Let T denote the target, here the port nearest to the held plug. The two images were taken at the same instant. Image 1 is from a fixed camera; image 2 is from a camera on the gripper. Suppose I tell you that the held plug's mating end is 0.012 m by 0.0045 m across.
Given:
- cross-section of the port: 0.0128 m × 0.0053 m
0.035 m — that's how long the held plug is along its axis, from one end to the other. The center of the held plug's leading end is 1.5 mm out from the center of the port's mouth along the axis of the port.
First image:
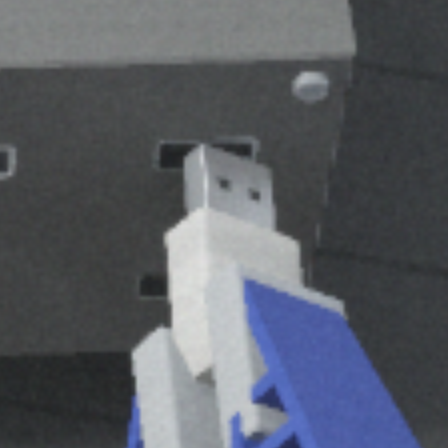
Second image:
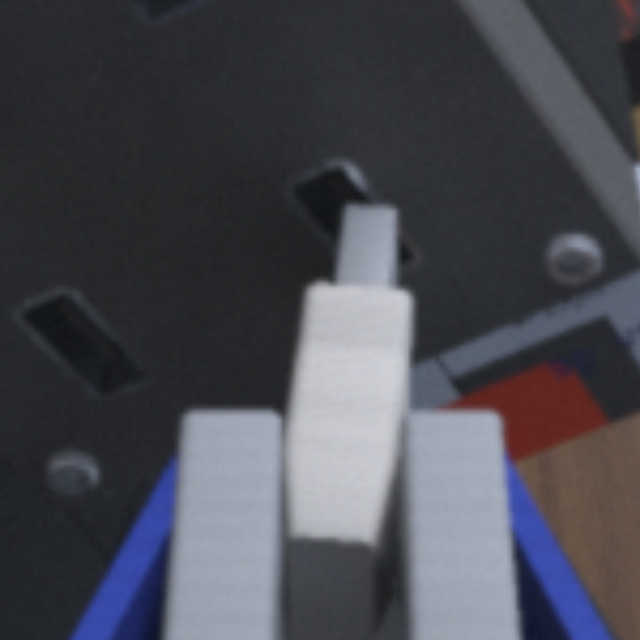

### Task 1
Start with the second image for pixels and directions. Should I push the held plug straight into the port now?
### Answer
Not yet. Tilt the held plug's back end 5° to the right, pivoting on its tip. Roll it 31° anticlockwise, as seen from its back end. Shift the held plug 1.4 mm to the left and 2.4 mm toward the viewer. Then push it straight in.
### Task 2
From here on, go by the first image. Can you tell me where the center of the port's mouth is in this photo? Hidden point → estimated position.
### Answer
(205, 154)
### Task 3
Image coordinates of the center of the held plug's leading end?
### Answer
(226, 162)
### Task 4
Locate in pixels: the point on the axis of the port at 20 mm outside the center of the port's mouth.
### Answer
(221, 271)
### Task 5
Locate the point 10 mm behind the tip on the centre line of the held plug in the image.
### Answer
(231, 224)
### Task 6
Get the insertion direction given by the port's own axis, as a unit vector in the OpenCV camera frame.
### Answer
[-0.08, -0.89, 0.46]
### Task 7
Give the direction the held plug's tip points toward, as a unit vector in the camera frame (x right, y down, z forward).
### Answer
[-0.04, -0.92, 0.38]
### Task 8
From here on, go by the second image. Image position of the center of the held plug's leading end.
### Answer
(370, 256)
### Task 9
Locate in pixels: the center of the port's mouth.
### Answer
(353, 223)
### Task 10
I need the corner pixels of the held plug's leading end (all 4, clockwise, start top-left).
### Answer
(344, 203), (397, 206), (395, 307), (344, 303)
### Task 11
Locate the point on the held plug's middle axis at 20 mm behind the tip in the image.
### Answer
(349, 435)
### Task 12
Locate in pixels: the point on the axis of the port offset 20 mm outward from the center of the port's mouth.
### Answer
(355, 398)
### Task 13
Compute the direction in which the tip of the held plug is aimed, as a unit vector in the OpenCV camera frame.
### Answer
[0.09, -0.59, 0.80]
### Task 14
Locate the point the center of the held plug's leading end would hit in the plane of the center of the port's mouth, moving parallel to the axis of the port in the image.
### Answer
(370, 244)
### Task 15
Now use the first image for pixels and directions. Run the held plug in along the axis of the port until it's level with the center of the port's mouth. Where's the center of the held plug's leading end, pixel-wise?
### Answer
(225, 154)
